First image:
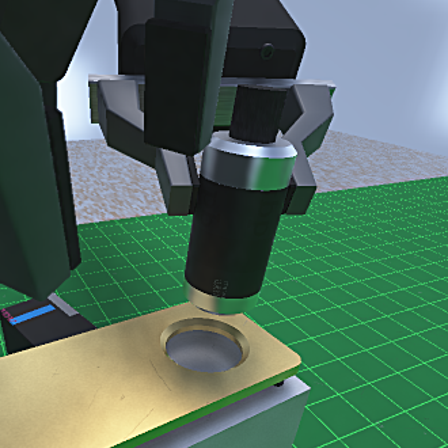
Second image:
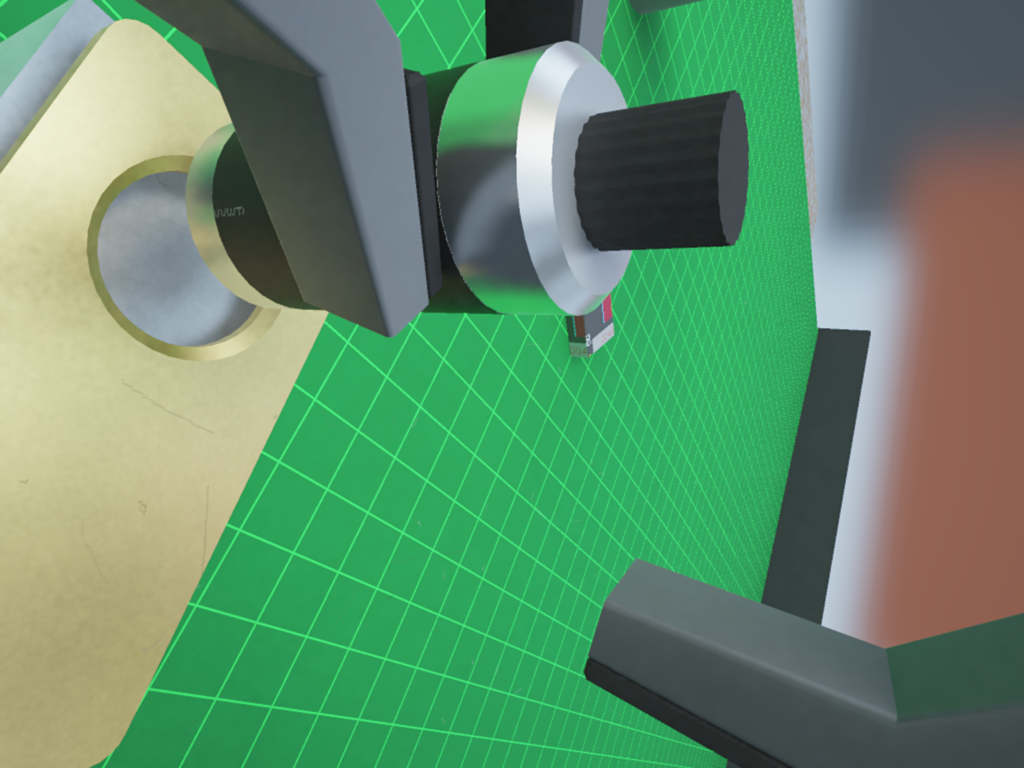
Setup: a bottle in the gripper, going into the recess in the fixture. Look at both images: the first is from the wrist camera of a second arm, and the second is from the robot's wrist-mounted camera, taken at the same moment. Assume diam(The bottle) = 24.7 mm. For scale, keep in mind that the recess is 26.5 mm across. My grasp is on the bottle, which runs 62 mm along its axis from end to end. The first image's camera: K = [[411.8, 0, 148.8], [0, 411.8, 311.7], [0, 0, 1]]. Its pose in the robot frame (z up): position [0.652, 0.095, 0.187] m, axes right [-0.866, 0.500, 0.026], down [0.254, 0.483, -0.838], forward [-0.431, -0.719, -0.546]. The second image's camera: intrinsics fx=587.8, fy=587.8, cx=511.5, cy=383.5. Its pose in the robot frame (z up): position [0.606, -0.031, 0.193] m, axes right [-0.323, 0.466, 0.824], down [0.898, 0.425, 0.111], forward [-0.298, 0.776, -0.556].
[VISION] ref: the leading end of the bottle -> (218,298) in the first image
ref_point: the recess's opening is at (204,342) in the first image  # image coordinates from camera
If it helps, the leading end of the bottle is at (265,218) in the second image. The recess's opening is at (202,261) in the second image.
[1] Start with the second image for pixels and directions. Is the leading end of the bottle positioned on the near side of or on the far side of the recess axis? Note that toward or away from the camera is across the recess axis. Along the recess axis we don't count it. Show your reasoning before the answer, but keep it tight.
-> The second image: leading end at (265,218), recess at (202,261)
The first image: leading end at (218,298), recess at (204,342)
Let g be the gap along the axis, d the offset away from the second image's camera, and s the offset downward in the second image
s ≈ -5.6 mm
In the second image it looks 8.4 mm out along the axis: 0.47 g + 0.88 d + 0.05 s = 8.4
In the first image it looks 15.1 mm out along the axis: 0.8 g - 0.11 d - 0.59 s = 15.1
Solving: g = 15.0 mm, d = 1.9 mm
=> Far side

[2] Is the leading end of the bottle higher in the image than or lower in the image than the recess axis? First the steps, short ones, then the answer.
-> Leading end at (265,218), recess at (202,261)
Gap along the axis ≈ 15.0 mm
Pushed straight in, it lands at (207,223)
Its miss has a component of 38.4 px toward the top of the picture
Scale that way ≈ 6.84 px/mm
Offset = 38.4 / 6.84 = 5.6 mm
=> Higher

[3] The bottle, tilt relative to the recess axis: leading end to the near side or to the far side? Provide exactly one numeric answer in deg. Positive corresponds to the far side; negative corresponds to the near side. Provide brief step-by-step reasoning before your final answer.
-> Leading end at (265,218)
50 mm back along its center line: (603,184)
If it were straight, that would be at (590,194)
The difference has a component of 13.8 px to the far side
At about 4.88 px/mm, that's 13.8 / 4.88 = 2.8 mm
Its rear end leans asin(2.8 / 50) = 3° that way, so its leading end points to the near side
=> -3

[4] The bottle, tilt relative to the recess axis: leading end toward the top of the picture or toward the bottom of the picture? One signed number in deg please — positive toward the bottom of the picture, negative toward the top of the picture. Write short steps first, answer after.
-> Leading end at (265,218)
50 mm back along its center line: (603,184)
If it were straight, that would be at (590,194)
The difference has a component of 10.7 px toward the top of the picture
At about 11.33 px/mm, that's 10.7 / 11.33 = 0.9 mm
Its rear end leans asin(0.9 / 50) = 1° that way, so its leading end points toward the bottom of the picture
=> 1
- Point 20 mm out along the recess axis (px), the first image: (210,292)
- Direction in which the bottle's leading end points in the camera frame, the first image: [-0.09, 0.83, 0.55]
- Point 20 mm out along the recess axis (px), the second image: (282,260)
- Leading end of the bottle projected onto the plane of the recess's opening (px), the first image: (213,334)
